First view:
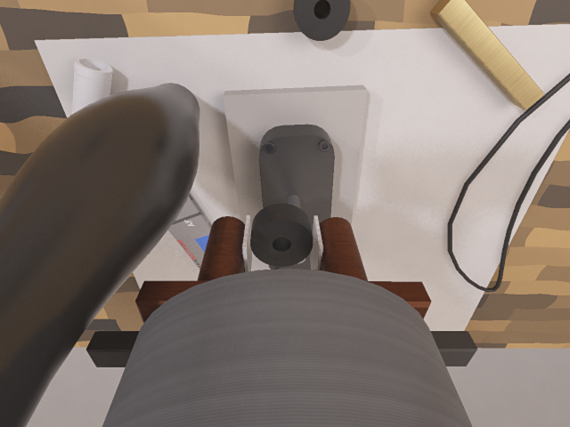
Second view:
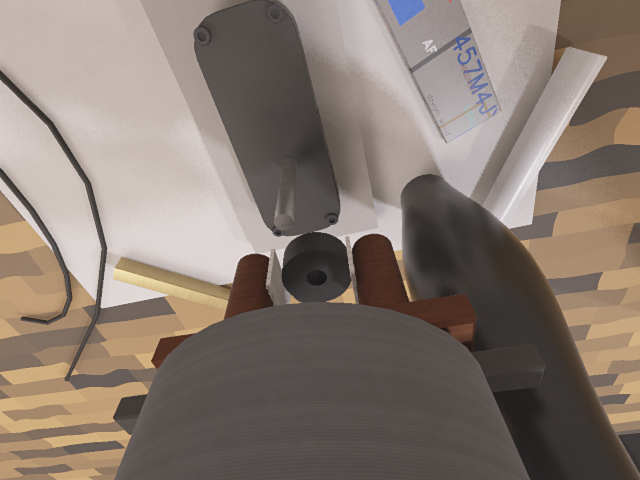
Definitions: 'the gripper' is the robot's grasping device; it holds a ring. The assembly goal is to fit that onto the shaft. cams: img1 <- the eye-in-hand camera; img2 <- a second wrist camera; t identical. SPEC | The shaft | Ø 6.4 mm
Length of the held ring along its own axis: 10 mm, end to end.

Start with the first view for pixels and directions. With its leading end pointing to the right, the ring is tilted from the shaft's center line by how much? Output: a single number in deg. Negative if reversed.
0
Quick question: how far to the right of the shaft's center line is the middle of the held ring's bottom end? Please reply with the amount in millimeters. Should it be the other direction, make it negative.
-6.2
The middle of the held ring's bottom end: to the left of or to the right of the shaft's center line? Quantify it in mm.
6.2 mm left
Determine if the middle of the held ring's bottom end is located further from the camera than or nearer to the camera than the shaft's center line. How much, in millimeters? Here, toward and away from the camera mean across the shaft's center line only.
17.4 mm nearer
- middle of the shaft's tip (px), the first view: (298, 258)
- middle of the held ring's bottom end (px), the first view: (281, 227)
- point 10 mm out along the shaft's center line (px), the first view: (299, 275)
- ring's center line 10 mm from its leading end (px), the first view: (281, 244)
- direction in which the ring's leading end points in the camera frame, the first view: [-0.01, -0.59, 0.81]
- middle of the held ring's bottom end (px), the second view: (316, 258)
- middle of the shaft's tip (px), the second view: (283, 222)
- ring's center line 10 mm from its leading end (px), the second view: (316, 277)
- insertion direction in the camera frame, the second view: [-0.01, -0.59, 0.81]
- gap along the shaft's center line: 0.1 mm
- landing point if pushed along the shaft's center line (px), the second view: (316, 258)
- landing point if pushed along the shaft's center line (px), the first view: (281, 226)
